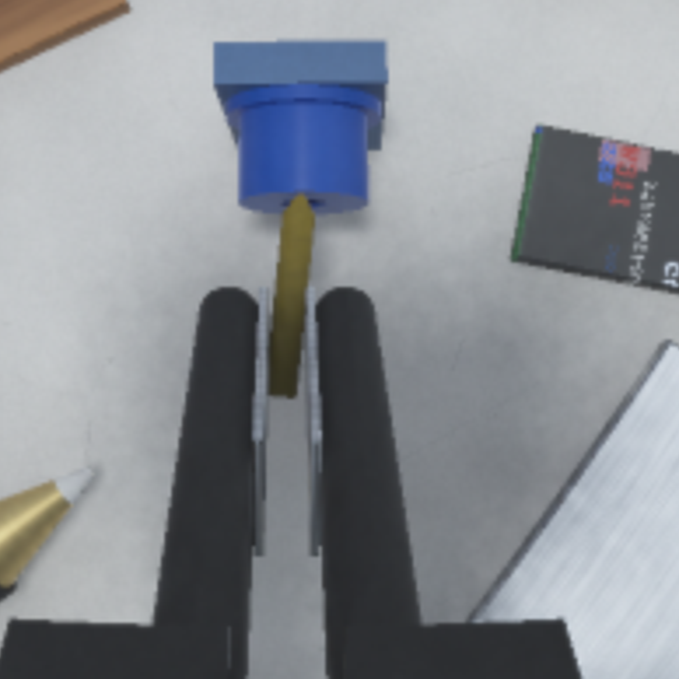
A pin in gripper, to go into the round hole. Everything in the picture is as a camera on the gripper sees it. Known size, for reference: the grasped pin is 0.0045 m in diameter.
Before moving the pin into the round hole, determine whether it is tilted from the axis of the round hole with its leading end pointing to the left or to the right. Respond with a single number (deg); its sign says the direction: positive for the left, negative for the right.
-6.0

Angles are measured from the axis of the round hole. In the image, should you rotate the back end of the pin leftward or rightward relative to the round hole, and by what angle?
Rightward, 6.0°

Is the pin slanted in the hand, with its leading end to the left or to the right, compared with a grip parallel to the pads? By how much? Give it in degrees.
right, 5.8°

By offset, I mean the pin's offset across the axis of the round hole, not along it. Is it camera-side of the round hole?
Yes.
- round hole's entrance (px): [303, 203]
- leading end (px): [300, 194]
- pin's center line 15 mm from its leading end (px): [289, 305]
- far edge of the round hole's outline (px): [303, 207]
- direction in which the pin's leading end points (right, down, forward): [0.10, -0.99, 0.10]

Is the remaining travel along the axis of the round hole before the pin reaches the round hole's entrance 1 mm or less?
yes
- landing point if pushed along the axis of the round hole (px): [300, 192]
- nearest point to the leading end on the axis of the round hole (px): [303, 205]
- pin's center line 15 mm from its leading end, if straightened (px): [301, 305]
